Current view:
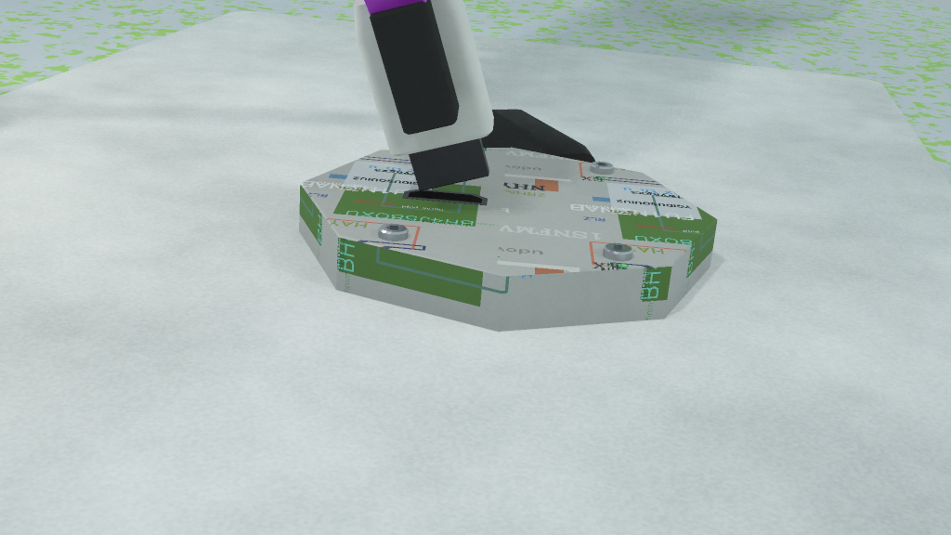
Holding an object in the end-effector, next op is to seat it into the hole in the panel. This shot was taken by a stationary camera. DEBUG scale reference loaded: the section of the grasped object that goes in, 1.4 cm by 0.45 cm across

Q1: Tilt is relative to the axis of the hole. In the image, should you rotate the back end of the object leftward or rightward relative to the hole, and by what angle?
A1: Rightward, 19°

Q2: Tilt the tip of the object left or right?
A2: Left

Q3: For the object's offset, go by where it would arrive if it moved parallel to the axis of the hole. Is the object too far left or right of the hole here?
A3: right

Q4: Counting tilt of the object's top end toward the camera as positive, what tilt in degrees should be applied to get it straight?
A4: -6°

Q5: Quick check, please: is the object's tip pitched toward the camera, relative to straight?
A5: No

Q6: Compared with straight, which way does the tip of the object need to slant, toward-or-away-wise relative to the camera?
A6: Toward the camera
